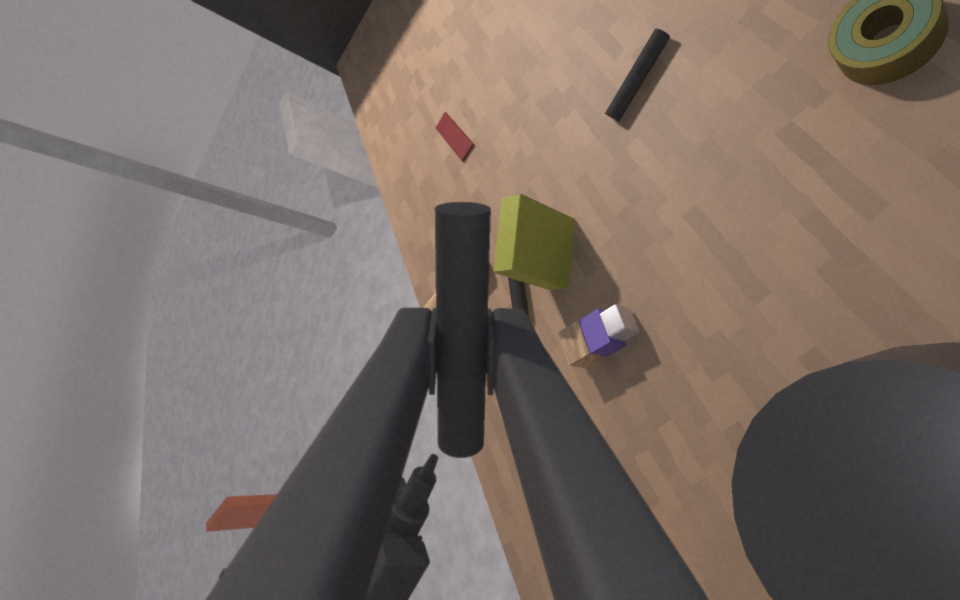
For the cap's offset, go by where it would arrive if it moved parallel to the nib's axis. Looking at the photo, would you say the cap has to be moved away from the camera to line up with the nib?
Yes
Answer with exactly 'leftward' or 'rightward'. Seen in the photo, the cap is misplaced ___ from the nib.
rightward
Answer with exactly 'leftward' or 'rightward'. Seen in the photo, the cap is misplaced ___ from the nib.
rightward
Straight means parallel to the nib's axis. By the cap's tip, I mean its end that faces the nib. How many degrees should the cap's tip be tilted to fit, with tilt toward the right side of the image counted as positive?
-22°
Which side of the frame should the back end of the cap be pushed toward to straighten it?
Right
